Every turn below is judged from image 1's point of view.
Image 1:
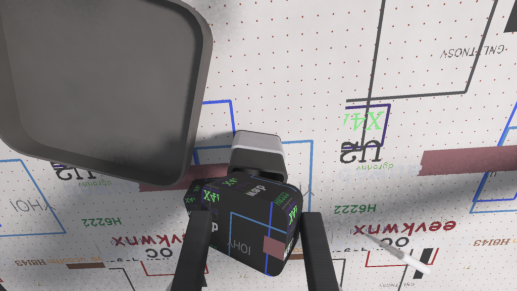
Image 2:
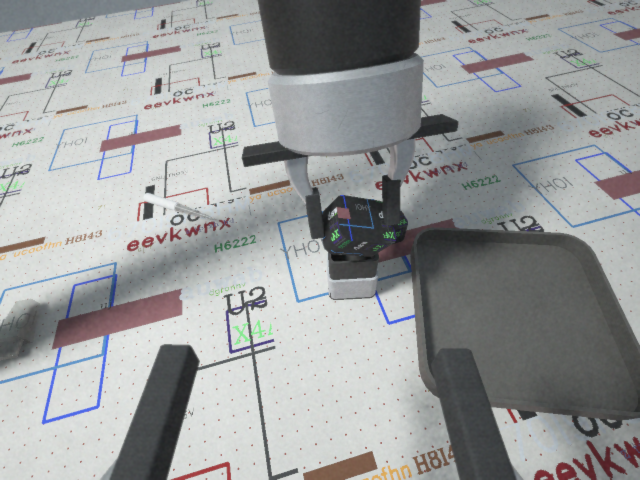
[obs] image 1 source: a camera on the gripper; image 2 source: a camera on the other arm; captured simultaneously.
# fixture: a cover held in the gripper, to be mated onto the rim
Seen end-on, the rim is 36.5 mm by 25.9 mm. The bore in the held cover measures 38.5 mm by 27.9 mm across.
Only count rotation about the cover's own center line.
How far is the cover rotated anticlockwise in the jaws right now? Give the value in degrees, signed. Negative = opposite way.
-4
